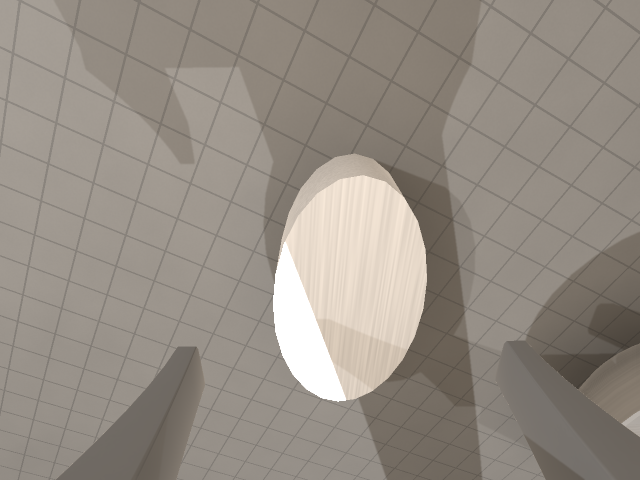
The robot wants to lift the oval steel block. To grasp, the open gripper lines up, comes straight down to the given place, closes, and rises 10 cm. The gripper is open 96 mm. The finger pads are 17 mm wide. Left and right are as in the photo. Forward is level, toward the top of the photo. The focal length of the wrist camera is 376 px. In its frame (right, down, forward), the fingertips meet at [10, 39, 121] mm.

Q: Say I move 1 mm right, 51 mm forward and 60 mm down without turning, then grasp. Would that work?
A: No
